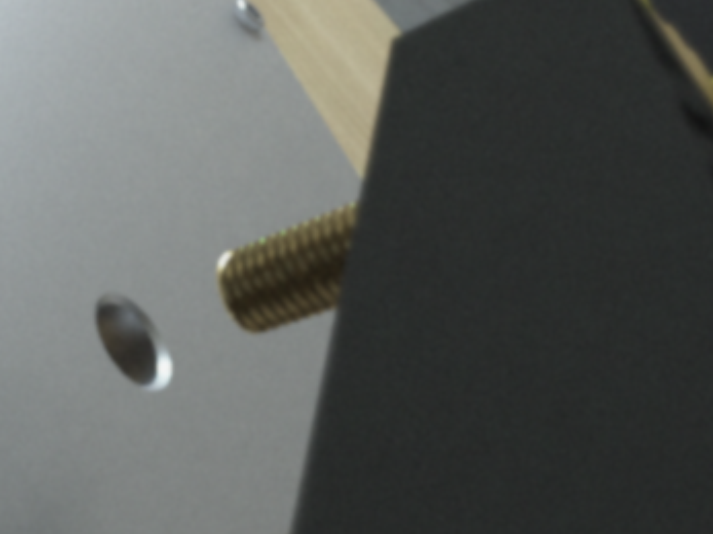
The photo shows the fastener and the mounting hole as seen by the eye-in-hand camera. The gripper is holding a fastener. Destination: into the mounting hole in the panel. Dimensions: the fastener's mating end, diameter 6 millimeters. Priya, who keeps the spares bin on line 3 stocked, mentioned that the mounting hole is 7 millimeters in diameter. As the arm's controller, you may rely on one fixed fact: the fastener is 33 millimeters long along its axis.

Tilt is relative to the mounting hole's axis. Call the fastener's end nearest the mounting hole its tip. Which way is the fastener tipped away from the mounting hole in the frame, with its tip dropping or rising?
rising

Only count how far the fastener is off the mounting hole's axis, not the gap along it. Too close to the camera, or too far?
Too close.

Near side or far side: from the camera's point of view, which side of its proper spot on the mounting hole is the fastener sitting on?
Near side

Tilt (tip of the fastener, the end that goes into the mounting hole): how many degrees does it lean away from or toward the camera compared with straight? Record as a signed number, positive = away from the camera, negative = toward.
9°

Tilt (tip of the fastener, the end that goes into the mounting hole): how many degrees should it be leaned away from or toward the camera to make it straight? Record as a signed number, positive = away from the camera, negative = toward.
-9°

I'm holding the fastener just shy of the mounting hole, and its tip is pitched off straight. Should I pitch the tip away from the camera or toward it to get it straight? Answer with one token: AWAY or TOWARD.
TOWARD

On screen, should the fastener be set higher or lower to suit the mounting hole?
higher

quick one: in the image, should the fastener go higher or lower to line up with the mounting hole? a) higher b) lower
a

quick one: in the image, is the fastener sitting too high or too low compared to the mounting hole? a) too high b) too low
b
